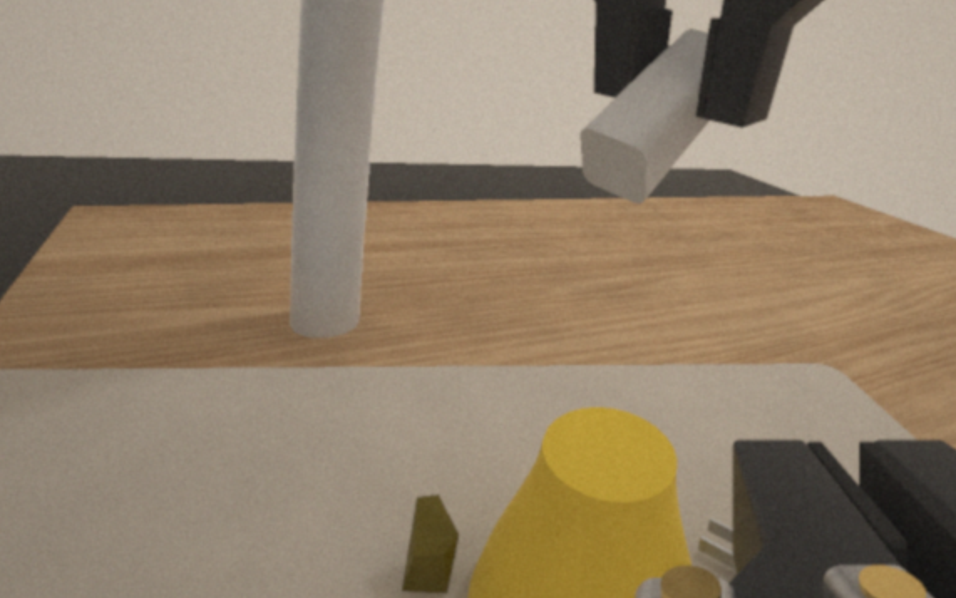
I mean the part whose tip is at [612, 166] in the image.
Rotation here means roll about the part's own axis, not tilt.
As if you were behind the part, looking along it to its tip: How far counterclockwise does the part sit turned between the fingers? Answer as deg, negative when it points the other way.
9
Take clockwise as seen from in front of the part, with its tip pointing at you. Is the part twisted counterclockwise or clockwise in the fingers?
clockwise
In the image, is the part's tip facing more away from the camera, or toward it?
toward
